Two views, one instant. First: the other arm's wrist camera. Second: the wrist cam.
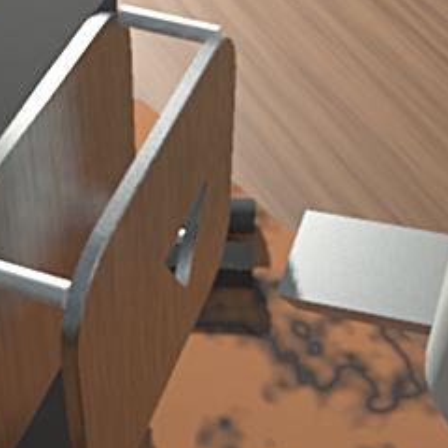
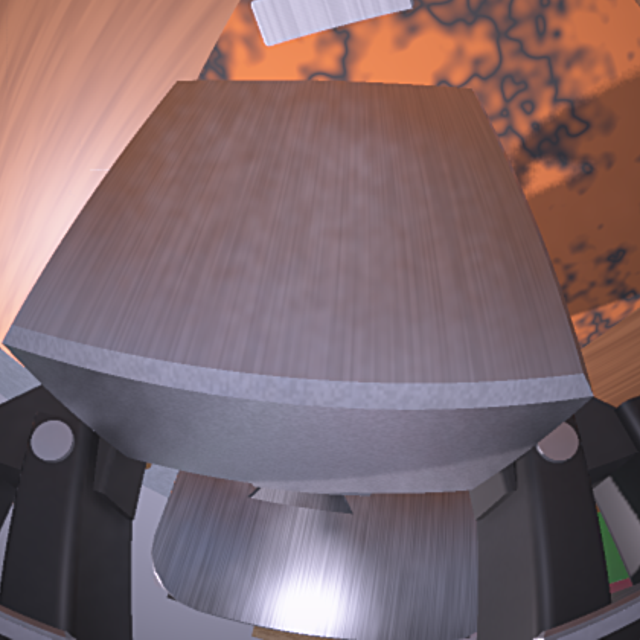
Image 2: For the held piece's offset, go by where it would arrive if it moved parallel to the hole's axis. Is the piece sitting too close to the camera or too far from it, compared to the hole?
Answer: Too close
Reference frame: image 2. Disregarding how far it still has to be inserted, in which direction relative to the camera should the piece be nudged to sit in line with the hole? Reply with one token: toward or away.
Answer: away
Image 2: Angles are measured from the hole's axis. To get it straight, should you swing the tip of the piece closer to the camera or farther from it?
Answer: closer
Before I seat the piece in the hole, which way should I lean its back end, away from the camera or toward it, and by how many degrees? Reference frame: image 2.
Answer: Away from the camera, by 7 degrees.
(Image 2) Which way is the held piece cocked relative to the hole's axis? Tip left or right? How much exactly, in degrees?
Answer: Right, 1°
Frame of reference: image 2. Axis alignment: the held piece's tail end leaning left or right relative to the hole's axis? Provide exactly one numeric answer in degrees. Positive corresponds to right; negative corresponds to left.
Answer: -1
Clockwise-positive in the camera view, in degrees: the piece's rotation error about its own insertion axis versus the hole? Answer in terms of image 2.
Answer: -4°
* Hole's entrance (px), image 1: (186, 243)
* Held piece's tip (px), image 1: (293, 271)
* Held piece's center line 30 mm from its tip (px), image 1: (422, 295)
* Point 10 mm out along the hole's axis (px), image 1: (224, 254)
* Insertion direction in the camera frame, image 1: [-0.94, -0.23, 0.26]
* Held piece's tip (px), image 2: (314, 462)
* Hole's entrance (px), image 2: (305, 480)
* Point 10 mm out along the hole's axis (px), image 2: (305, 469)
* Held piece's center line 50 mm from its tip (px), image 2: (311, 370)
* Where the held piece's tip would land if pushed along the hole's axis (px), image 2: (313, 495)
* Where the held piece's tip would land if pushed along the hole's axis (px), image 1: (182, 240)
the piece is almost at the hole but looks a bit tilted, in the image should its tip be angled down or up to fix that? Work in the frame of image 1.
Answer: its tip should be angled up.
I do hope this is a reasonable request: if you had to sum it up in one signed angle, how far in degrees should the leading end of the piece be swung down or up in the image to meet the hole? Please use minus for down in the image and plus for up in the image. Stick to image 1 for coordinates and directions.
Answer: +4°
